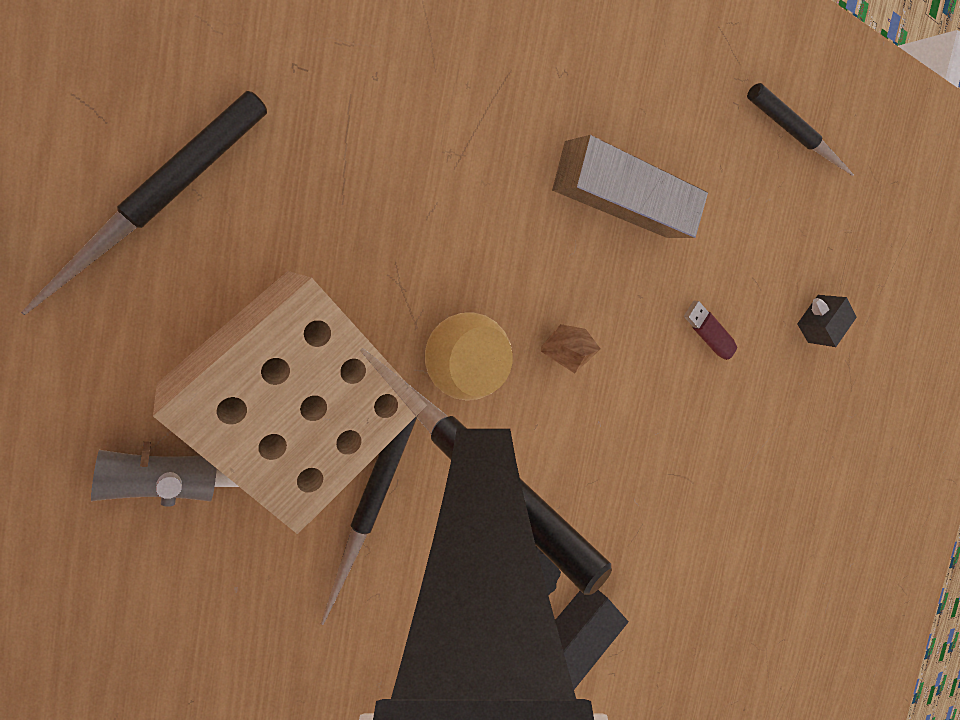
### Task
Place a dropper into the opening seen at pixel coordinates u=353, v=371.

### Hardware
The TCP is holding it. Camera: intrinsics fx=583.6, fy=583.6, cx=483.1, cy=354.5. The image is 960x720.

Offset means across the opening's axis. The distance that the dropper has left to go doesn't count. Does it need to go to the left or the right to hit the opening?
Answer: left
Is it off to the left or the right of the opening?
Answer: right
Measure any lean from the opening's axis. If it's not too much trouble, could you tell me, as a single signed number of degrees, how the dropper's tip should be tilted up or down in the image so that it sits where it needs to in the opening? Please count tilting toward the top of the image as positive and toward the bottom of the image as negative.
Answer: -24.0°
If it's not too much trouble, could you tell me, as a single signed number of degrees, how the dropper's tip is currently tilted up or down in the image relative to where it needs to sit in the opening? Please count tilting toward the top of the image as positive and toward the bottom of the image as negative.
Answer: +24.0°
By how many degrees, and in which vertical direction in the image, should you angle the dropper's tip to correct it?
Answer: 24.0° down
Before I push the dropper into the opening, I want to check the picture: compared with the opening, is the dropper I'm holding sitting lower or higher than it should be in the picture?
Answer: higher
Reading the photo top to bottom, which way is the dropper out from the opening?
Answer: Toward the top
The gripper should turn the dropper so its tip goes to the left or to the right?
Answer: So the tip goes to the right.
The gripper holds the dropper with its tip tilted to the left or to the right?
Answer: The tip is tilted to the left.
